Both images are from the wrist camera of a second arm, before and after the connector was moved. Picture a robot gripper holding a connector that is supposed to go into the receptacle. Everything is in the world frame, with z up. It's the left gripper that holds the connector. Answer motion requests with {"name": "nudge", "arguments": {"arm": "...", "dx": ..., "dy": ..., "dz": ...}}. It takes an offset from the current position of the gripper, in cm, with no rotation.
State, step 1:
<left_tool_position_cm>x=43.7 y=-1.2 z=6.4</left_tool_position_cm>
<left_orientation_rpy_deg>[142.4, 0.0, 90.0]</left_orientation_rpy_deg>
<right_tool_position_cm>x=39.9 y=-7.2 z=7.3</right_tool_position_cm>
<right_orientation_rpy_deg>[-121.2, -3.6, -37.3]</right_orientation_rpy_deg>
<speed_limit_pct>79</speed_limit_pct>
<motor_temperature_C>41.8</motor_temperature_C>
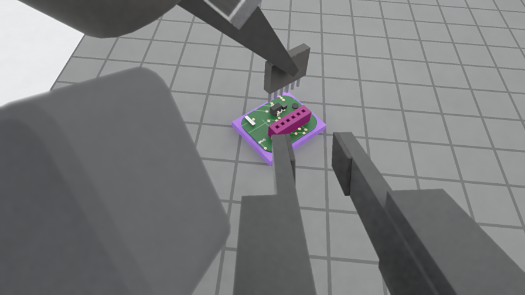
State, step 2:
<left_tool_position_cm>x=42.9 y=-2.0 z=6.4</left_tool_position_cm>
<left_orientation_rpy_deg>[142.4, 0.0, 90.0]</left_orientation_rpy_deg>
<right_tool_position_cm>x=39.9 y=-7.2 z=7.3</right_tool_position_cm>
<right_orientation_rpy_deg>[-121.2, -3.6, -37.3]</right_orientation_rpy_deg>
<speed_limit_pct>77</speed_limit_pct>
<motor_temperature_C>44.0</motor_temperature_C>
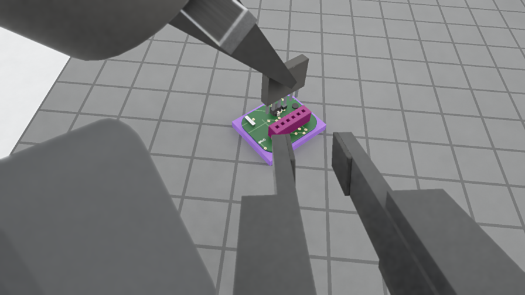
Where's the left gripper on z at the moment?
6.4
